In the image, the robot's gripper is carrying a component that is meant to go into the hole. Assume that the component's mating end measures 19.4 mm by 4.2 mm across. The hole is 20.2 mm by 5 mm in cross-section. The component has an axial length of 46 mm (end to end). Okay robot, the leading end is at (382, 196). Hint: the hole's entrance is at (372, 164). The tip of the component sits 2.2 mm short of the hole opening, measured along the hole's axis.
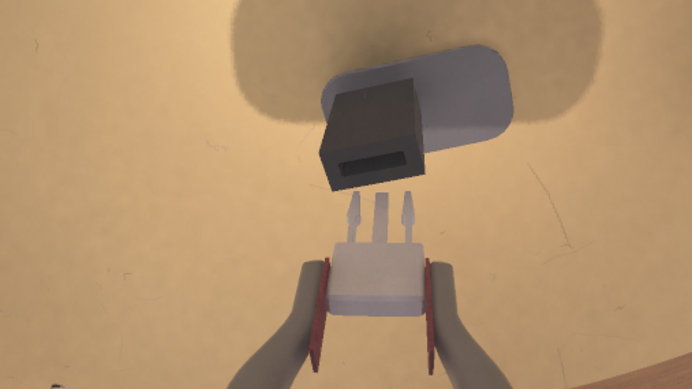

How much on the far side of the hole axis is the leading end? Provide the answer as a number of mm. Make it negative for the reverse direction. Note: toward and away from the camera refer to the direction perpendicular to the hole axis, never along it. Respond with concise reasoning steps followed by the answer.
Leading end at (382, 196), hole at (372, 164)
Gap along the axis ≈ 2.2 mm
Pushed straight in, it lands at (382, 192)
Its miss has a component of 27.6 px away from the camera
Scale that way ≈ 2.76 px/mm
Offset = 27.6 / 2.76 = 10.0 mm
Answer: +10.0
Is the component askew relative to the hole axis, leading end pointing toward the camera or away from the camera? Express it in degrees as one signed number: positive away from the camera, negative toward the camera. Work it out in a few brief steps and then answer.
Leading end at (382, 196)
30 mm back along its center line: (378, 263)
If it were straight, that would be at (378, 263)
The difference has a component of 0.0 px toward the camera
At about 2.84 px/mm, that's 0.0 / 2.84 = 0.0 mm
Its back end leans asin(0.0 / 30) = 0° that way
Answer: 0
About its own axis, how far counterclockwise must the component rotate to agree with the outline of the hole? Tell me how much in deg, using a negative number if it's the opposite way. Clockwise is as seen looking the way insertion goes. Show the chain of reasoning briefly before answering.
Across its leading end, its midline runs from (353, 196) to (411, 196)
Matched to the hole, that would run from (354, 201) to (410, 191)
So it's rolled about 13° clockwise
Answer: +13
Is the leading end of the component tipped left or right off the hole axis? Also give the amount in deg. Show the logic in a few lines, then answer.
Leading end at (382, 196)
30 mm back along its center line: (378, 263)
If it were straight, that would be at (378, 263)
The difference has a component of 0.0 px right
At about 3.92 px/mm, that's 0.0 / 3.92 = 0.0 mm
Its back end leans asin(0.0 / 30) = 0° that way
Answer: 0°
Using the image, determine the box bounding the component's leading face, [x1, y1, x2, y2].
[353, 190, 411, 202]
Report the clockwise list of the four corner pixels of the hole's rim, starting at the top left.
(337, 163), (403, 150), (407, 164), (342, 177)
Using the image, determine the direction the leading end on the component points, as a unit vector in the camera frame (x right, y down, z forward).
[0.00, -0.40, 0.92]
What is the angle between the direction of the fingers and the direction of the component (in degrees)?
0
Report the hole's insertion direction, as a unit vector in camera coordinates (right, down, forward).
[0.00, -0.40, 0.92]
